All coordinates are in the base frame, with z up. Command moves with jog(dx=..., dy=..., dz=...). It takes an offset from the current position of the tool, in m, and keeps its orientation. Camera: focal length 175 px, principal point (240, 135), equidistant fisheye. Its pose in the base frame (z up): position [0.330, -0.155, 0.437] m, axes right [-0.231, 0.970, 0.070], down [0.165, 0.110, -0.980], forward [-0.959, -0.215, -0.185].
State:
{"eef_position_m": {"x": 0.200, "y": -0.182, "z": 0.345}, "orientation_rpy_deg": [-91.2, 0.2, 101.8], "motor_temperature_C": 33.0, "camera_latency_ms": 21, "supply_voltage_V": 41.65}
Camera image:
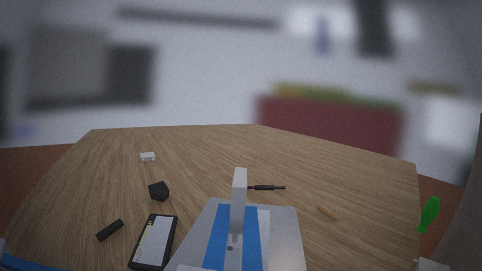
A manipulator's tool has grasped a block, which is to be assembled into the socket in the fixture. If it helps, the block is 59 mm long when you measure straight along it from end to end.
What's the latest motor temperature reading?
33.0 C
